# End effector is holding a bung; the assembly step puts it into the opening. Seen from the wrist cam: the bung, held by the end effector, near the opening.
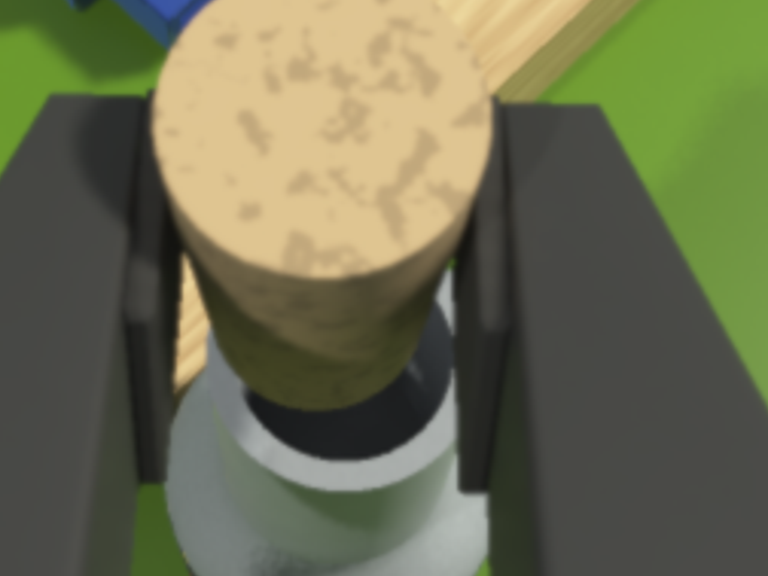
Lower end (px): (316, 305)
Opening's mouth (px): (343, 354)
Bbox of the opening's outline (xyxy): [233, 249, 453, 462]
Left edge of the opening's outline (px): (233, 356)
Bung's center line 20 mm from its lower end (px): (318, 222)
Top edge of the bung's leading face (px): (314, 203)
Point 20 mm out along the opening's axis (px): (349, 287)
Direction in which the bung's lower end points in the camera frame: [0.06, 0.28, 0.96]
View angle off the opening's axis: 15°
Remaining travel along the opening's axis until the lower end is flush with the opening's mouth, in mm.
Unclear when looking along the axis: probably 13 to 31 mm. A side view would help.
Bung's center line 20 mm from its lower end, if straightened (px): (318, 222)
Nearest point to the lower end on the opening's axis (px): (348, 297)
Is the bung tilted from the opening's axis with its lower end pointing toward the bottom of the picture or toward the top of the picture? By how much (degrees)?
0°
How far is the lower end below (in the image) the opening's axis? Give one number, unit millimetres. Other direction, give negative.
0.6
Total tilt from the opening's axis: 0°
